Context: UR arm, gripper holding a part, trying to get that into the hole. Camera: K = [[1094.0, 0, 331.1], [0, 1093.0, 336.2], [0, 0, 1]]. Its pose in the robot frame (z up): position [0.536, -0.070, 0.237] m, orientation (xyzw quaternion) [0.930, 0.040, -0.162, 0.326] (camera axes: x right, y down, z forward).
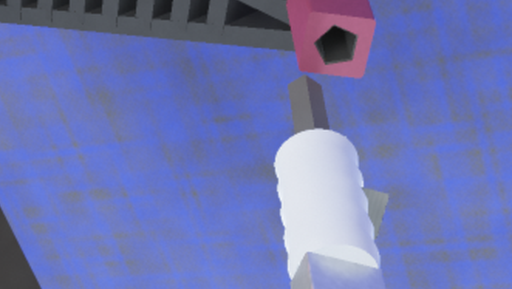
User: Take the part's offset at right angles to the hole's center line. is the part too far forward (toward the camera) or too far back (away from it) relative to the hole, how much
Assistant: too far back, 5 mm

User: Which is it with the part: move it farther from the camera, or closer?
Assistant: Move it closer to the camera, 5 mm.

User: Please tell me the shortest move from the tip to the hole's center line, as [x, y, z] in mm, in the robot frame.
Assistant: [4.0, 5.3, -1.4]

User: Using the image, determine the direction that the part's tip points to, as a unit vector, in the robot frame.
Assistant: [-0.43, 0.13, -0.90]

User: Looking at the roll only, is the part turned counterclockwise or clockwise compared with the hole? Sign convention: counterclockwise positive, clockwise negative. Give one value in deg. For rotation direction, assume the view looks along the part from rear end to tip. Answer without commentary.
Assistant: -11

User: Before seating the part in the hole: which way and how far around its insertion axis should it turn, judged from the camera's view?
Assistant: counterclockwise 11°

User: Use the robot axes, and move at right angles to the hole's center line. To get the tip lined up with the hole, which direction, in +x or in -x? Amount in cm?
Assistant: +x, 0.4 cm

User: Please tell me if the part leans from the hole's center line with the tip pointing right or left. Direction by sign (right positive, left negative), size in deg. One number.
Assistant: 1

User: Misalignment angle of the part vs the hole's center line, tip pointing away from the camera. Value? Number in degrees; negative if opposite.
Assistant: -2

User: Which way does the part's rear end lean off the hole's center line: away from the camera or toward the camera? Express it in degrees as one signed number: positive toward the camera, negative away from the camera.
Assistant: -2
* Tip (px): (303, 88)
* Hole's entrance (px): (336, 45)
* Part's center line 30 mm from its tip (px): (331, 248)

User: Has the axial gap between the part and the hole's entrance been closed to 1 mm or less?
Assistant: Yes
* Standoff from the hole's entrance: 0.0 cm
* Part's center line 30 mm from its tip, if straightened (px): (333, 239)
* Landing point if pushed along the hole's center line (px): (303, 87)
